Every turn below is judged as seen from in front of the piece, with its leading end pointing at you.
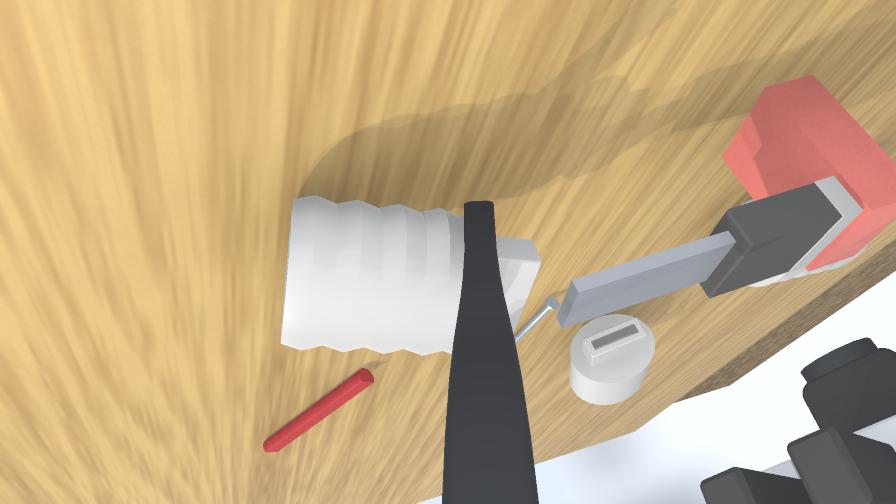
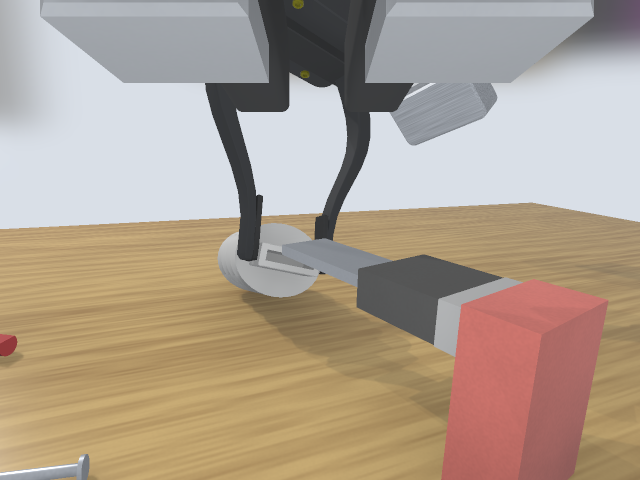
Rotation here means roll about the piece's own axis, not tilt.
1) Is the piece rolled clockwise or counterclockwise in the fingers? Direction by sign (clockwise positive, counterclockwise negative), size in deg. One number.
2
